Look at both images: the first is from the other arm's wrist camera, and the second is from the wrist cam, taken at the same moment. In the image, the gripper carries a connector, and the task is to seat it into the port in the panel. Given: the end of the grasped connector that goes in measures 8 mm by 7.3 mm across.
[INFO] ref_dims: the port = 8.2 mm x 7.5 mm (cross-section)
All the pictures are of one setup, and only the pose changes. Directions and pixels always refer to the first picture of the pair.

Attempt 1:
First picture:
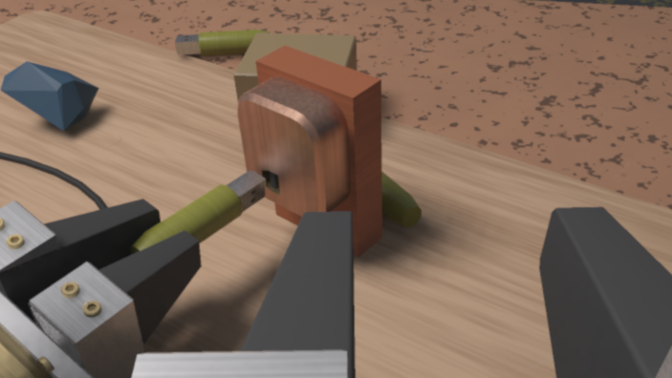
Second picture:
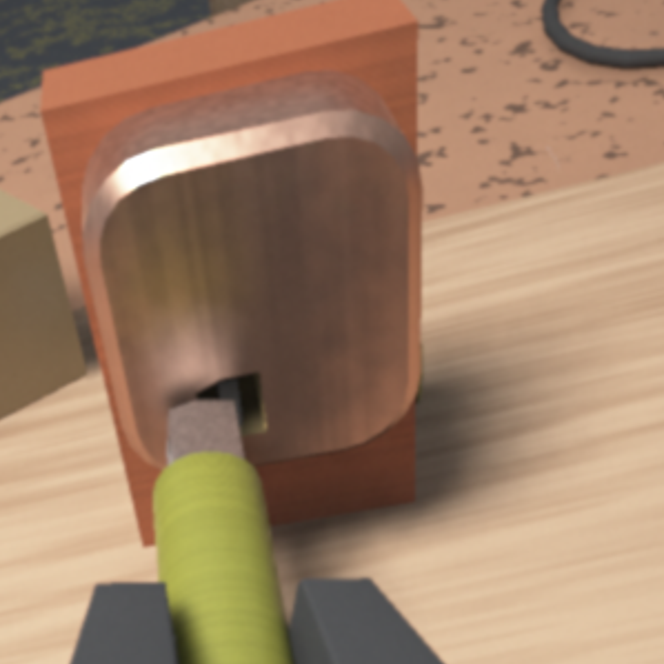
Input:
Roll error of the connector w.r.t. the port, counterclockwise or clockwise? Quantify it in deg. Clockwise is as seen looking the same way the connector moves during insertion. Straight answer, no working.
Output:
Clockwise, 11°

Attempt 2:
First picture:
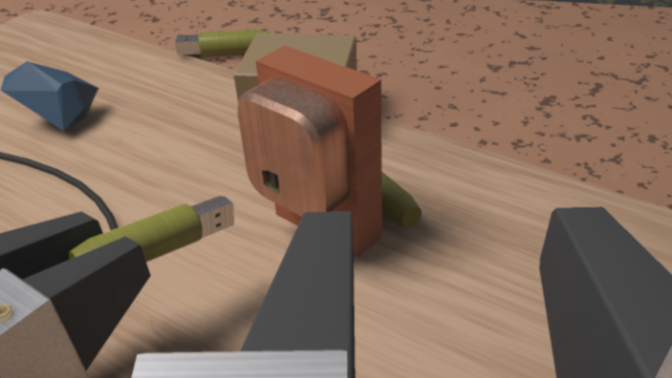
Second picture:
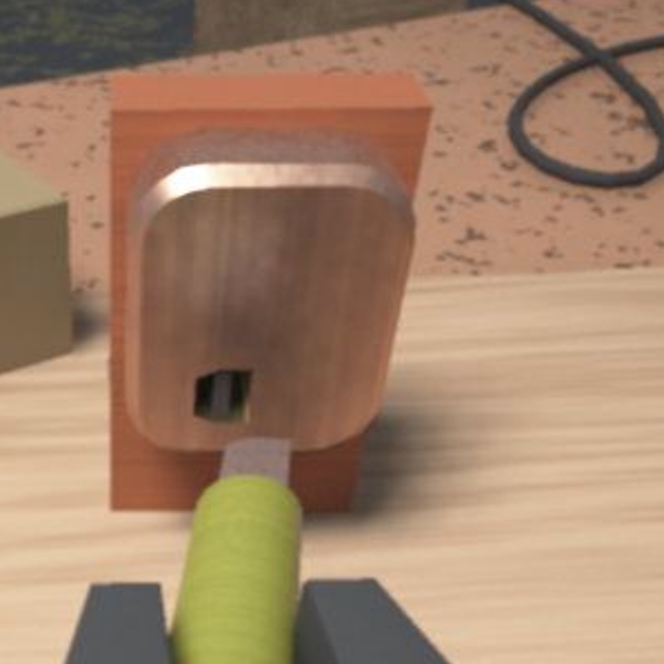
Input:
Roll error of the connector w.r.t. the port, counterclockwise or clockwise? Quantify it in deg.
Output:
0°
